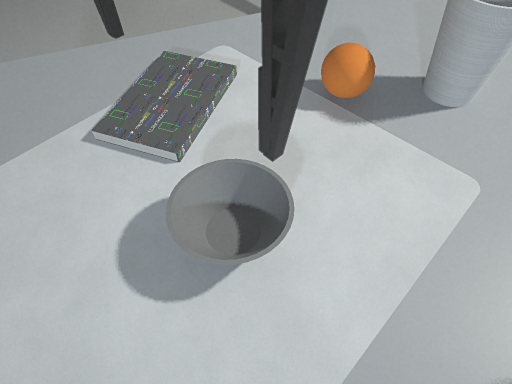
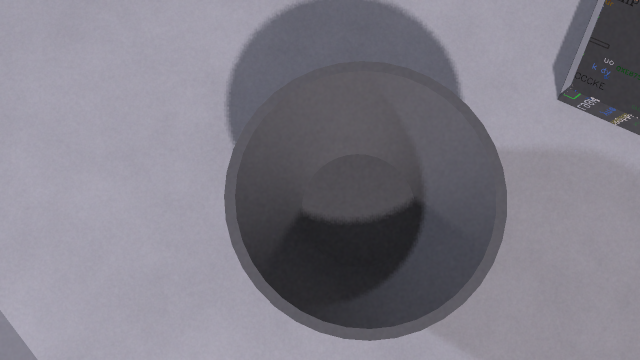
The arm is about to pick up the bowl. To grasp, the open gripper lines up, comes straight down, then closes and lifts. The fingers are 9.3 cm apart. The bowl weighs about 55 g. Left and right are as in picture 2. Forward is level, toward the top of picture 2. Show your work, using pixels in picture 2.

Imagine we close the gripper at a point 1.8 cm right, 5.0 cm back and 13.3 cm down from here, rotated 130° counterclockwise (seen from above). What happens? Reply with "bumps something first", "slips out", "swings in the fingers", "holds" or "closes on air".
Open fingertips: (197, 284) and (478, 347)
Their height above the table: 2.7 cm
Way in: clear.
The fingers overlap it by 1.0 cm from their tips.
They meet a corner or a slope.
That's too steep for friction to hold.
Answer: slips out
